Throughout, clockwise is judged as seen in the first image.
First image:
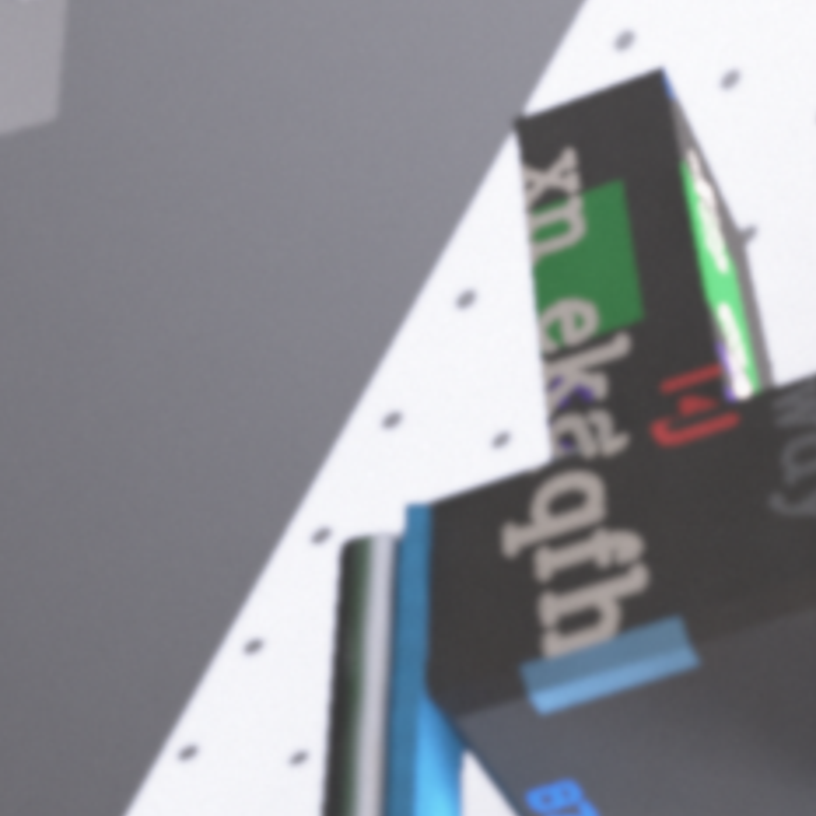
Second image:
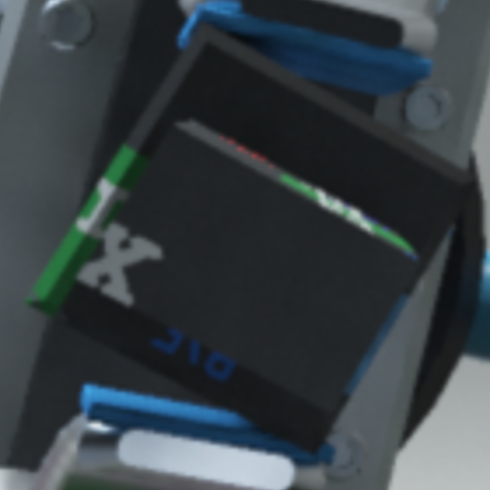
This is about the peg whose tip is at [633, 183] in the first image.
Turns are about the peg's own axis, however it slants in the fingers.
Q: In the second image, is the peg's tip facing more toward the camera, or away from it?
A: Toward
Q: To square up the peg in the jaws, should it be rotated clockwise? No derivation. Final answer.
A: Yes
